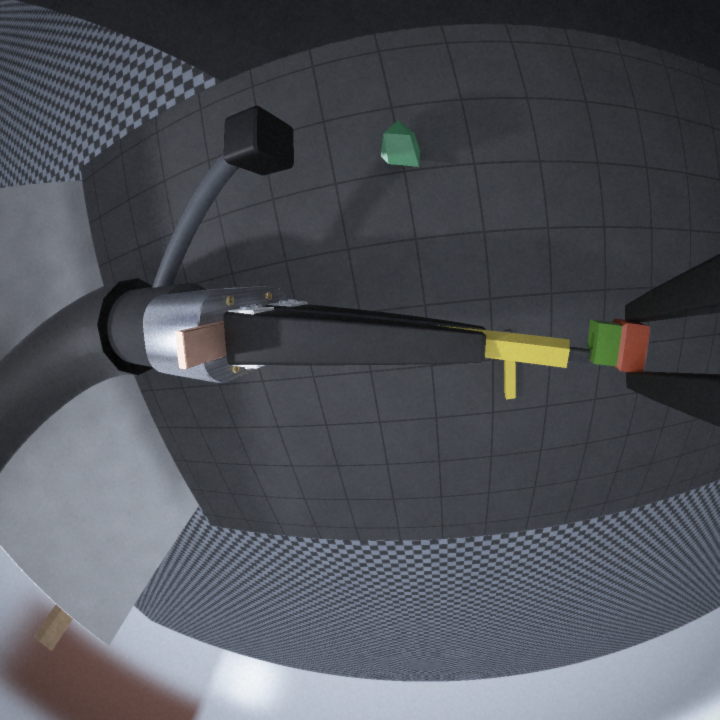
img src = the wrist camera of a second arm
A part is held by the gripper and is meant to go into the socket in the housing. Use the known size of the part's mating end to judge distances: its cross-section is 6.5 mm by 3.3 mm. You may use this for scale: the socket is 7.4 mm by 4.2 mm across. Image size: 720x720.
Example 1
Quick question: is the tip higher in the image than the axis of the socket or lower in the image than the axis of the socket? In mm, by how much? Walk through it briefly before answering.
Tip at (589, 356), socket at (592, 340)
Gap along the axis ≈ 0.5 mm
Pushed straight in, it lands at (590, 356)
Its miss has a component of 15.8 px down in the image
Scale that way ≈ 2.46 px/mm
Offset = 15.8 / 2.46 = 6.4 mm
Answer: 6.4 mm lower
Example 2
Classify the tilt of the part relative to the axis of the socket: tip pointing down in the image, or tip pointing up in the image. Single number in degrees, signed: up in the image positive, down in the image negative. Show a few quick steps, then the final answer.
Tip at (589, 356)
30 mm back along its center line: (521, 347)
If it were straight, that would be at (521, 349)
The difference has a component of 1.7 px up in the image
At about 2.41 px/mm, that's 1.7 / 2.41 = 0.7 mm
Its tail end leans asin(0.7 / 30) = 1° that way, so its tip points down in the image
Answer: -1
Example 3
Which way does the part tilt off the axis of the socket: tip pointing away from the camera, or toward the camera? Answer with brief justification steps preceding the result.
If it were straight, the part would be seen about 72° from end-on
It's seen about 81° from end-on
Its tail end leans 81 - 72 = 9° away from the camera, so its tip points toward the camera
Answer: Toward
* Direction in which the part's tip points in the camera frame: [0.87, 0.12, -0.48]
